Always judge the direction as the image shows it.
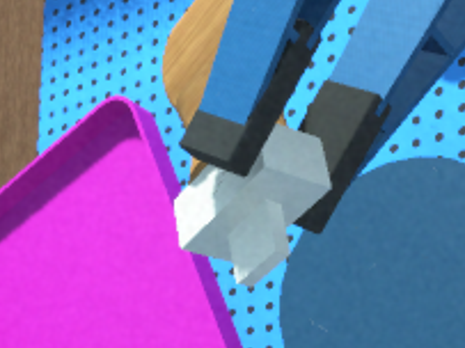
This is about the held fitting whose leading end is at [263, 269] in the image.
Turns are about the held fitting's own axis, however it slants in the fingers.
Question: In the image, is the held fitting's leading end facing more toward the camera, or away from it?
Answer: toward

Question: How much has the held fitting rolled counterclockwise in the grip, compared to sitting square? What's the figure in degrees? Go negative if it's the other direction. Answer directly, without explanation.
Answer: 19
